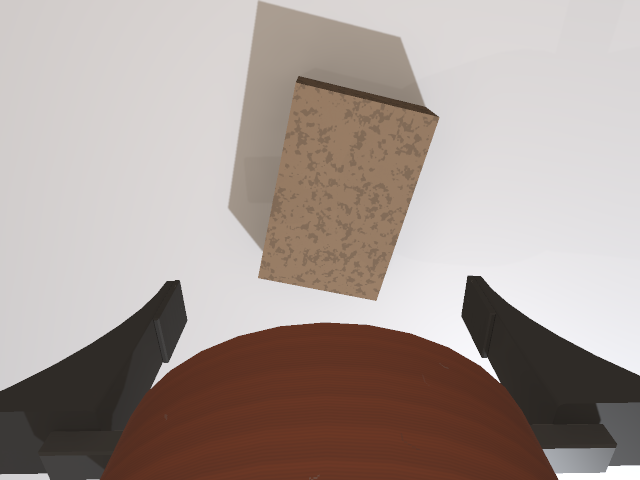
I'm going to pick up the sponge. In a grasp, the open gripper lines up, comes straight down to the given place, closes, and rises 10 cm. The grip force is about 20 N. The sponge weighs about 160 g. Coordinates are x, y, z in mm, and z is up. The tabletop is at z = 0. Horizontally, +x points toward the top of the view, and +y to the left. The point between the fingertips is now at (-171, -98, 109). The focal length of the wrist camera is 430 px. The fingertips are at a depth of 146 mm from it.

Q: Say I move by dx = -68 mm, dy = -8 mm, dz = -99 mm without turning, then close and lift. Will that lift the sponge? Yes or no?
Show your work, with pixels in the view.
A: Open fingertips: (257, 301) and (411, 298)
Their height above the table: 10 mm
Way in: clear.
Between the pads: nothing. They close 3 mm to the side of it.
Answer: No

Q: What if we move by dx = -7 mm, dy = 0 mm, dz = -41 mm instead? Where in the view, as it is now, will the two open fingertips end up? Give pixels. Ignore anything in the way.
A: (213, 260) and (432, 256)

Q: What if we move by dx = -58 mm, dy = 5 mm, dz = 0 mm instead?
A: (191, 421) and (429, 417)
